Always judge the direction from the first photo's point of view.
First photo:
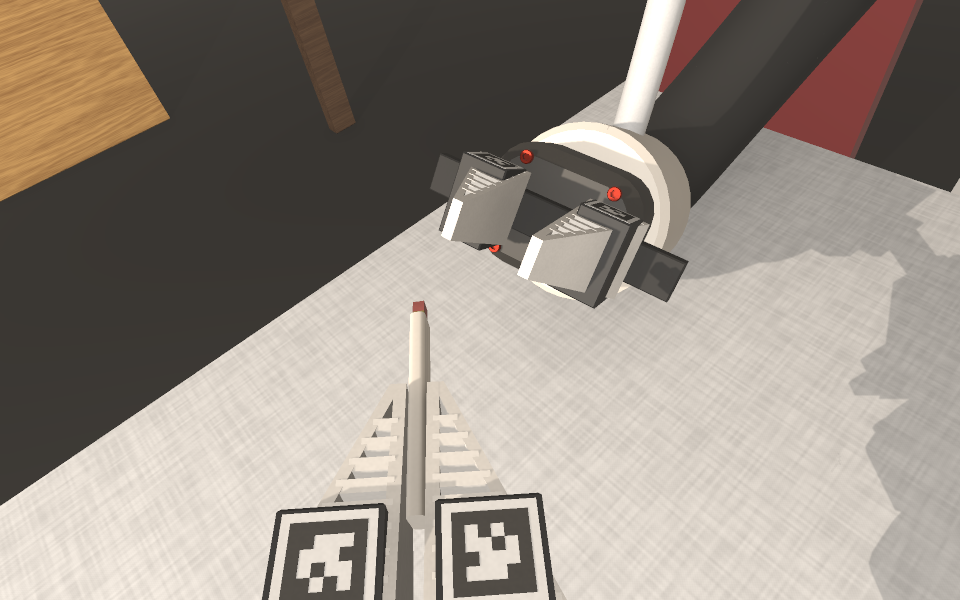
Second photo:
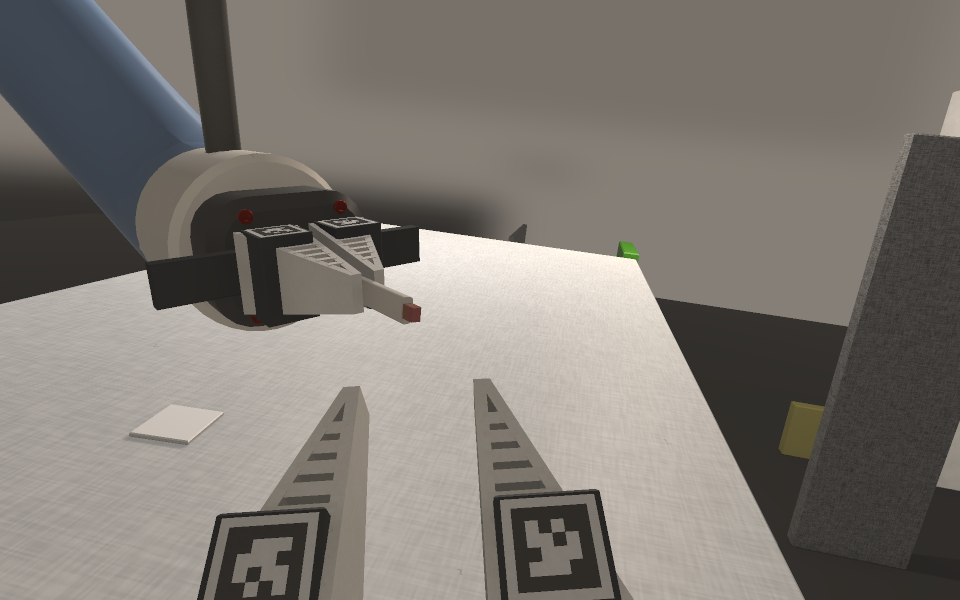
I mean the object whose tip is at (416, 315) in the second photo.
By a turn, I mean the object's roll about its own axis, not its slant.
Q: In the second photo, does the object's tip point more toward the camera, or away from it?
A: toward
